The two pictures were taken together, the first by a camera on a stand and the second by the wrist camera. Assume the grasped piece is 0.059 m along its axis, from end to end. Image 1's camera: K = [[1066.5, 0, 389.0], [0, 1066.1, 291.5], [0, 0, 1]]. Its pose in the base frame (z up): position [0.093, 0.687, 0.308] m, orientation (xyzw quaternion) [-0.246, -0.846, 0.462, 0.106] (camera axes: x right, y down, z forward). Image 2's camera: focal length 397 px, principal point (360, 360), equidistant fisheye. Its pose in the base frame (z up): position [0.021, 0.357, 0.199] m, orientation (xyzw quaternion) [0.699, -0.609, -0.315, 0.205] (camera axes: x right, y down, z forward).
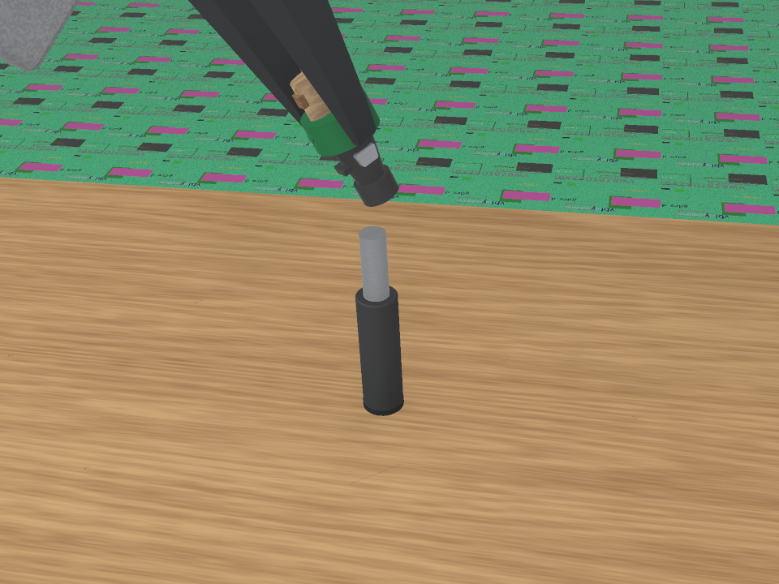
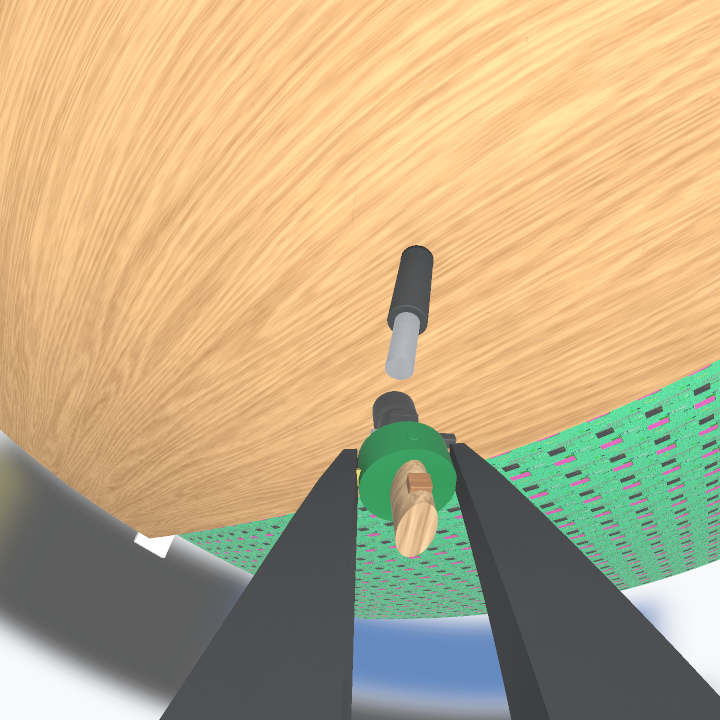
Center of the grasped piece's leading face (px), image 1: (381, 195)
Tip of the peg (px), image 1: (372, 232)
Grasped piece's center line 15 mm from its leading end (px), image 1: (364, 165)
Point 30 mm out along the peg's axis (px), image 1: (367, 166)
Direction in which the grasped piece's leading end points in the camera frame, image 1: [0.43, 0.74, 0.51]
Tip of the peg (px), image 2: (399, 369)
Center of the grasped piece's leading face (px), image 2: (393, 409)
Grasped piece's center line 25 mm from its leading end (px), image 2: (401, 450)
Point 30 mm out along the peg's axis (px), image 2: (388, 431)
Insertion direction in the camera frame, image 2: [0.19, -0.67, 0.72]
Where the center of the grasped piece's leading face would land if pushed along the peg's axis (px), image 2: (398, 379)
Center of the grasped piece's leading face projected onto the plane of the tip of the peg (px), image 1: (383, 228)
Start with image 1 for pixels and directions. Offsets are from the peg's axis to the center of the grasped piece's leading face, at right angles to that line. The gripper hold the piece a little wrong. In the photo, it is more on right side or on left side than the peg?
Right side
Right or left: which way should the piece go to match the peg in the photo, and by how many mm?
Left, 5 mm
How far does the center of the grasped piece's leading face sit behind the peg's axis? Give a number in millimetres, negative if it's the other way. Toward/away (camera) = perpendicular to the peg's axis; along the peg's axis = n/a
3
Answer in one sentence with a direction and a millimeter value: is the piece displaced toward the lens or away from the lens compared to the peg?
It is displaced 3 mm away from the lens.
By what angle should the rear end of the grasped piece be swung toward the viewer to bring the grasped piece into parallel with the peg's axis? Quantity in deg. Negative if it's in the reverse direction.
-0.2
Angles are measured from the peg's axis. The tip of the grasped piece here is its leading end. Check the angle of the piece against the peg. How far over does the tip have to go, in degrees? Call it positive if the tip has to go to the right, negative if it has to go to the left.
-22.9°
